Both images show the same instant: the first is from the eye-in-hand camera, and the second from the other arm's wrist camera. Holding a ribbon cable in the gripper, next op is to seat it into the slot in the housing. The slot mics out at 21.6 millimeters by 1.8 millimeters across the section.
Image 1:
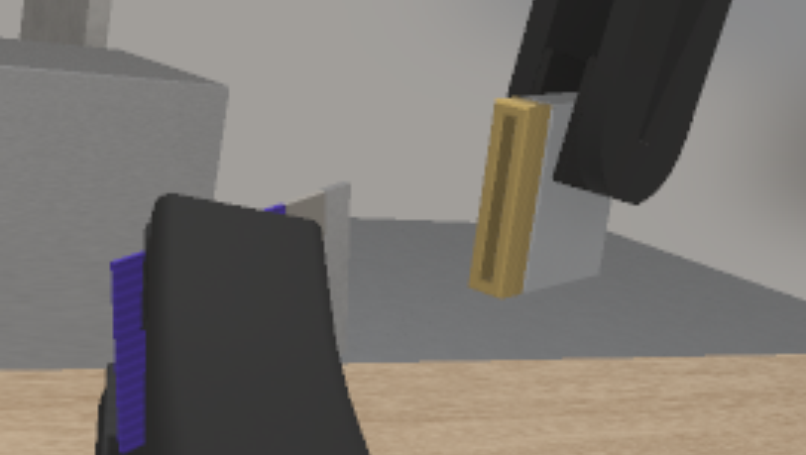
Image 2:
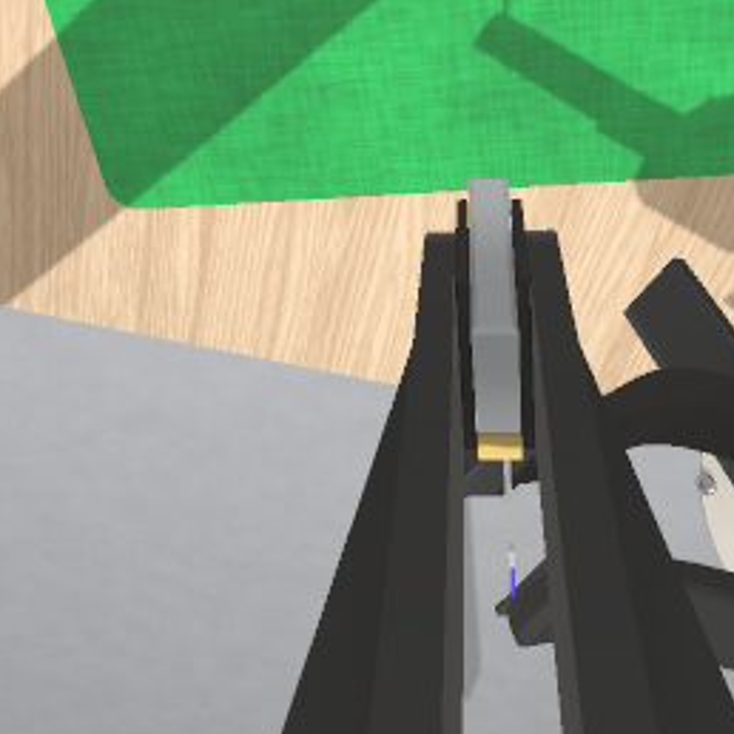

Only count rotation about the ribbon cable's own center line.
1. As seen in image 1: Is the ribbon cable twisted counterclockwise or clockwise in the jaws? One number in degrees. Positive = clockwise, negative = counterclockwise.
-22

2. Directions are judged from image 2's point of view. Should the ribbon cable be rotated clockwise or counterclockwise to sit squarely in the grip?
counterclockwise

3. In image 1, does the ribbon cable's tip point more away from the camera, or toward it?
away

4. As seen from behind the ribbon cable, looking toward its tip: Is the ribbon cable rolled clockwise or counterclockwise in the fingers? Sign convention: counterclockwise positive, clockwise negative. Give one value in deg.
22

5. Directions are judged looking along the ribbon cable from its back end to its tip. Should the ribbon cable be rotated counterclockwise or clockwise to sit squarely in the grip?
clockwise
